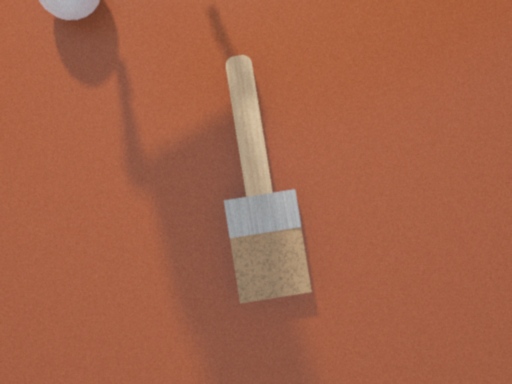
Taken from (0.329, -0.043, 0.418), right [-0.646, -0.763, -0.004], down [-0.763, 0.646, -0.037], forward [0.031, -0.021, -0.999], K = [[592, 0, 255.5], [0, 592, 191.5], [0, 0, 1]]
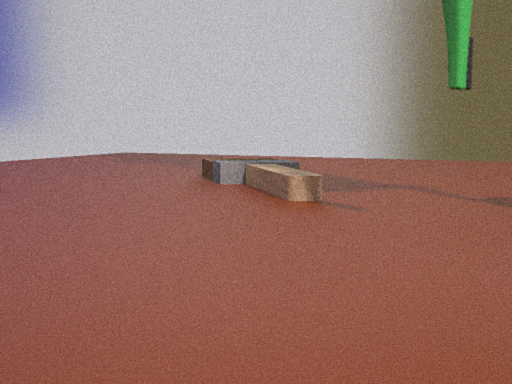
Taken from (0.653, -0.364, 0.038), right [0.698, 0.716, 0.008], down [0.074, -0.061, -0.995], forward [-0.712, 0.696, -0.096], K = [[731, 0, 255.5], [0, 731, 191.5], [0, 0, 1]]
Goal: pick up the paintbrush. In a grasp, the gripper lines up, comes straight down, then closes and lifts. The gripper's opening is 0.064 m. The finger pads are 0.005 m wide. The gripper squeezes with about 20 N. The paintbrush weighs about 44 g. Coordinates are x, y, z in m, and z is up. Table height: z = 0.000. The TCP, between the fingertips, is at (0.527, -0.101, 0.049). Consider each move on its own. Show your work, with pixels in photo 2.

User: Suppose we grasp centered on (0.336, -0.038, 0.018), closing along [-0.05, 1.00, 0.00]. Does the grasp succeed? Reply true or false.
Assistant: Open fingertips: (238, 155) and (306, 152)
Their height above the table: 0.018 m
Way in: clear.
Between the pads: nothing. They close 0.005 m short of it.
Answer: false

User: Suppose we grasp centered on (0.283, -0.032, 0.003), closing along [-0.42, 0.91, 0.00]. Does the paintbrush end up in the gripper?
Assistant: Open fingertips: (205, 175) and (242, 169)
Their height above the table: 0.003 m
Way in: clear.
The fingers overlap it by 0.009 m from their tips.
They meet a corner or a slope.
That's too steep for friction to hold.
Answer: No

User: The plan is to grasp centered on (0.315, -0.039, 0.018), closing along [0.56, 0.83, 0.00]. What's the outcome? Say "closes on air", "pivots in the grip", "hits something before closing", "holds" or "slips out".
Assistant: Open fingertips: (200, 153) and (298, 153)
Their height above the table: 0.018 m
Way in: clear.
Between the pads: nothing. They close 0.005 m short of it.
Answer: closes on air

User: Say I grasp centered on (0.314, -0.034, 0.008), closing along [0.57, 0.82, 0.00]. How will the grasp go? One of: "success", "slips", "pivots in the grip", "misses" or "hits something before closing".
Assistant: Open fingertips: (204, 167) and (301, 167)
Their height above the table: 0.008 m
Way in: clear.
The fingers overlap it by 0.005 m from their tips.
Width at the pads: 0.048 m
Once gripped, the pads press on it head-on.
Weight: about 44 g
Center of mass: (258, 173), 0.026 m horizontally from the middle of where it's gripped
The pads can hold that.
Answer: success
